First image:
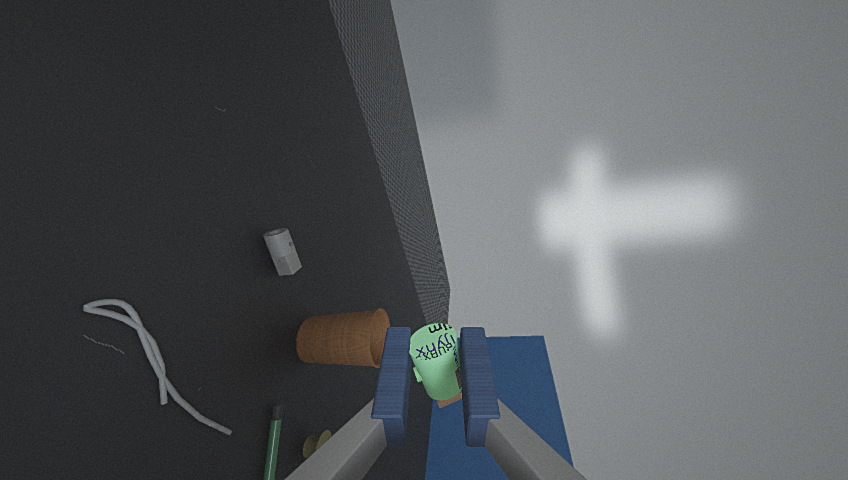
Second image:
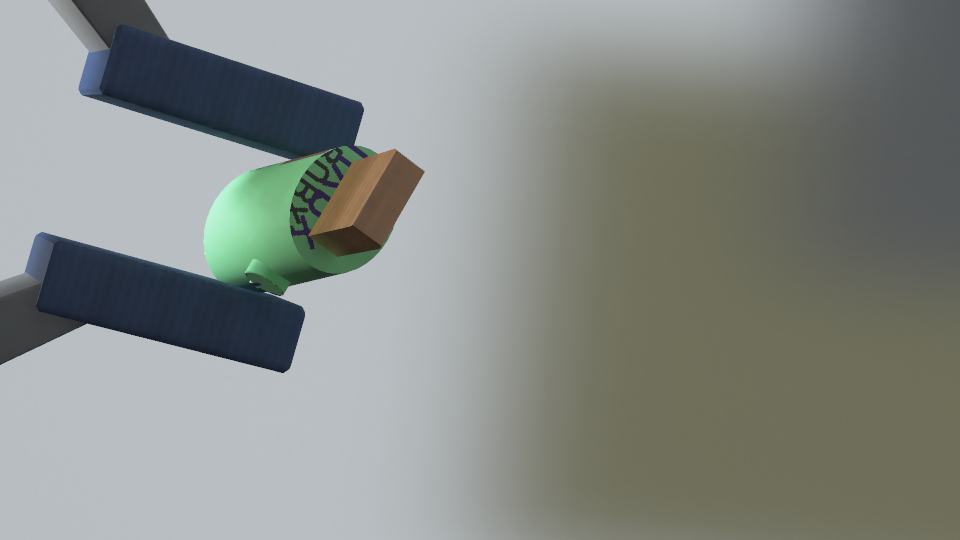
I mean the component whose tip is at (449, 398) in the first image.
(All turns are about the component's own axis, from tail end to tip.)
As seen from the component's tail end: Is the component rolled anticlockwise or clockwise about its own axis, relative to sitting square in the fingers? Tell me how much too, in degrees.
19° anticlockwise
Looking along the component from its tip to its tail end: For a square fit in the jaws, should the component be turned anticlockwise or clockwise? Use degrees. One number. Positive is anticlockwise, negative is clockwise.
19
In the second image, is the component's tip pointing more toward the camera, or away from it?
Toward
